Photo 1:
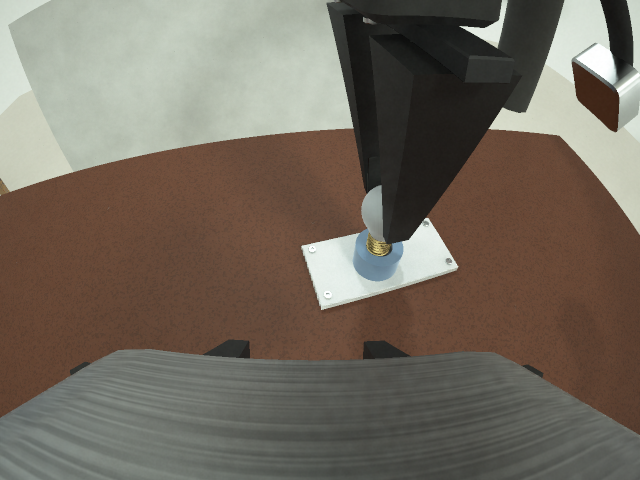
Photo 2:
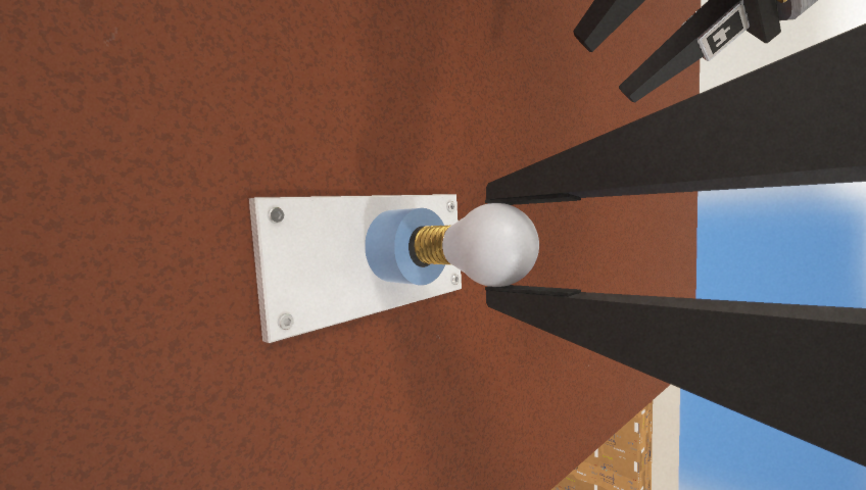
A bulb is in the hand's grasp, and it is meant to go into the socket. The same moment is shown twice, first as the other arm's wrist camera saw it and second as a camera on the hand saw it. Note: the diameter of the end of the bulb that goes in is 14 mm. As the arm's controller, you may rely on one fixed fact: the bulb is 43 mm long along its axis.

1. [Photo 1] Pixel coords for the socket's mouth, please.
(379, 245)
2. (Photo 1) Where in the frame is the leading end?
(377, 246)
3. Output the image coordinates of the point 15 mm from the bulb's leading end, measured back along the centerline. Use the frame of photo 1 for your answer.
(382, 230)
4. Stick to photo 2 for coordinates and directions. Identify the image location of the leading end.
(426, 244)
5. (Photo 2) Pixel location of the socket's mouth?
(423, 246)
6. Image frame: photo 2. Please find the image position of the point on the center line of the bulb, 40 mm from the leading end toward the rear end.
(523, 244)
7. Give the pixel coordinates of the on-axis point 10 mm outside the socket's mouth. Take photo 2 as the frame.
(444, 247)
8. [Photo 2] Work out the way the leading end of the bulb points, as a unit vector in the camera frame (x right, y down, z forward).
[-0.73, 0.00, 0.68]
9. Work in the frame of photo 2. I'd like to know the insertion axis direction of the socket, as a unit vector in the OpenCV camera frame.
[-0.73, -0.01, 0.68]
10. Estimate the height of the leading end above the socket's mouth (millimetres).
0.2 mm
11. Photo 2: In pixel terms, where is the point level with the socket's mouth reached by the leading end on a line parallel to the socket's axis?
(426, 244)
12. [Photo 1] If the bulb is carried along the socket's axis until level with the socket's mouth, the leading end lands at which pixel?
(377, 246)
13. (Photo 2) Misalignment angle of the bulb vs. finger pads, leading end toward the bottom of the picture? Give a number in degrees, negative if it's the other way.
0
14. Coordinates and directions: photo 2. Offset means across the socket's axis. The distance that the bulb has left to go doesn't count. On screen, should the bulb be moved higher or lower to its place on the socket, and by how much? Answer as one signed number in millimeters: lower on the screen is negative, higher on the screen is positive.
-0.6 mm
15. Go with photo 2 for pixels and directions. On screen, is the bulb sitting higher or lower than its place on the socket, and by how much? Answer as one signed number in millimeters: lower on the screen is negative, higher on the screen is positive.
+0.6 mm
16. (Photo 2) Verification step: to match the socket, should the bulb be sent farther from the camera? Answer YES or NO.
NO
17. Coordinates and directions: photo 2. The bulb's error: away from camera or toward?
Away from the camera.
